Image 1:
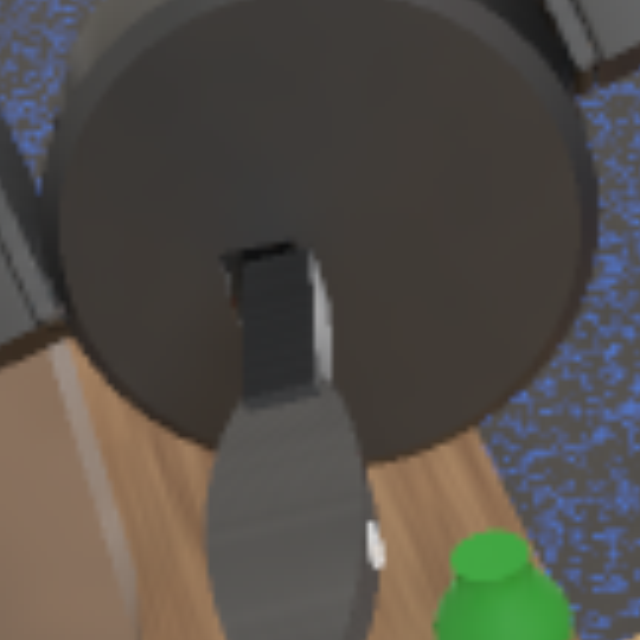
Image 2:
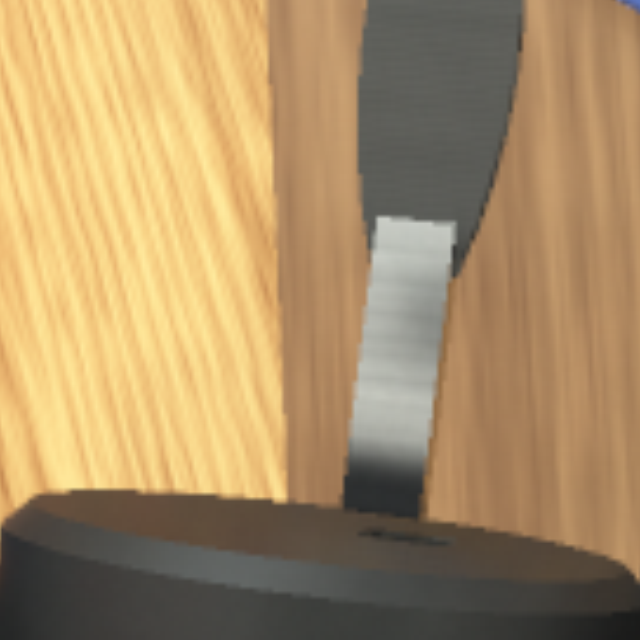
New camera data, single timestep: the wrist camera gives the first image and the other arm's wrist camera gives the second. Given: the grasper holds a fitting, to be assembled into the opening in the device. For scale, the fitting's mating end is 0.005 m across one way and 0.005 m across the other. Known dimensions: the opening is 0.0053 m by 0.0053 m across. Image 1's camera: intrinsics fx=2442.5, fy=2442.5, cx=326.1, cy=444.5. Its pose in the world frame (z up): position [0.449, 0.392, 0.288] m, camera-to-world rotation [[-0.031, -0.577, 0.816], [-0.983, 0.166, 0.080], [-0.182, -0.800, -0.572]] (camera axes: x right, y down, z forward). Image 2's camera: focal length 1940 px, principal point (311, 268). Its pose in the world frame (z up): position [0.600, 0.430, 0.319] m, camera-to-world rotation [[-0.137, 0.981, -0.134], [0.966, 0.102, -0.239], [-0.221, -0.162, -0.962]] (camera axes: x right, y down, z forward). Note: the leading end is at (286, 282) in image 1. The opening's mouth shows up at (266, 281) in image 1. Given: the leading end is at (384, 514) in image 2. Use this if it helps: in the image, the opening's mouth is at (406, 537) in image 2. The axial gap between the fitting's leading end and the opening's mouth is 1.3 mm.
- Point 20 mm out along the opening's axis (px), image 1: (263, 415)
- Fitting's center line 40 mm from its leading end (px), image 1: (294, 620)
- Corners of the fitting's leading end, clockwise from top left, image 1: (243, 261), (311, 245), (329, 303), (262, 319)
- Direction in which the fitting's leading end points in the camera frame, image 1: [-0.02, -0.55, 0.84]
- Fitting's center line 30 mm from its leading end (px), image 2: (441, 52)
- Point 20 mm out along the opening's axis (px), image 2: (442, 224)
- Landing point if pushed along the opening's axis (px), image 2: (381, 534)
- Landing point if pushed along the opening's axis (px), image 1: (286, 275)
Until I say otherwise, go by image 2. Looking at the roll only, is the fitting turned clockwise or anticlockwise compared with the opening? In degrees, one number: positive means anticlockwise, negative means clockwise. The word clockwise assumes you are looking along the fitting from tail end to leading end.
3
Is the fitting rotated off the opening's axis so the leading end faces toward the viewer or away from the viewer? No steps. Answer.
Toward
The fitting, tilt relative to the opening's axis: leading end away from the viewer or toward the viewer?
Toward
